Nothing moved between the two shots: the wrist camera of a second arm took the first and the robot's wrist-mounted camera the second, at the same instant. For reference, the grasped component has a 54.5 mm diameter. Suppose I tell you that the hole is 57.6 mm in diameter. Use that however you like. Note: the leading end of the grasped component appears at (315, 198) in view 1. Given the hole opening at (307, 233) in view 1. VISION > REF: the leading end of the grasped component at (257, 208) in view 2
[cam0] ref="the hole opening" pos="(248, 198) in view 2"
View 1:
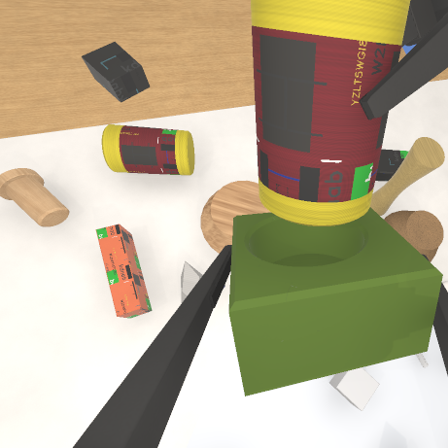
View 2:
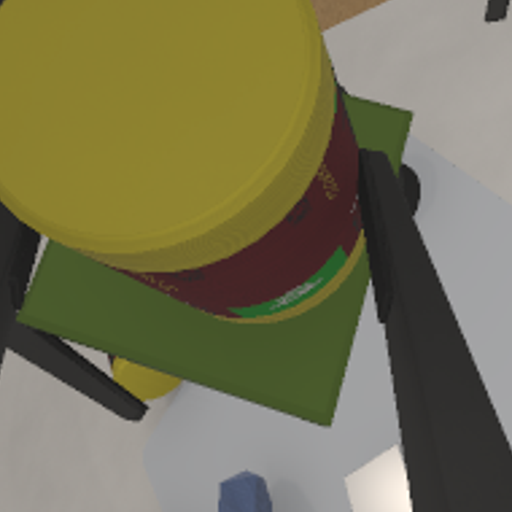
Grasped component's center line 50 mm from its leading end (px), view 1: (324, 88)
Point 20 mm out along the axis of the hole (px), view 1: (306, 195)
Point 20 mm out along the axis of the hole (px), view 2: (243, 175)
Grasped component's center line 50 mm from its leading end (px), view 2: (199, 141)
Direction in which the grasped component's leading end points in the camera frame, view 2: [0.22, 0.36, 0.91]
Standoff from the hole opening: 16.3 mm
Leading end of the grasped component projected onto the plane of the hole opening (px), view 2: (260, 224)
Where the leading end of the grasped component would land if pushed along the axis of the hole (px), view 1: (316, 228)
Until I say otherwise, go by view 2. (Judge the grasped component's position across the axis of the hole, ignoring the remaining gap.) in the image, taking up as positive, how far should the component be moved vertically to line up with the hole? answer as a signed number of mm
+7.0 mm
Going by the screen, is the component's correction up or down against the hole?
The correction is up on the screen.
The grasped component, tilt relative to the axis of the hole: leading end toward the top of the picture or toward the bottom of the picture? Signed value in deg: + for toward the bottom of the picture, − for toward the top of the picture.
0
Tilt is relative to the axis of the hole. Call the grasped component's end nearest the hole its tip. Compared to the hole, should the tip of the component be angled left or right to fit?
Left.
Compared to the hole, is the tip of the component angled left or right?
Right.
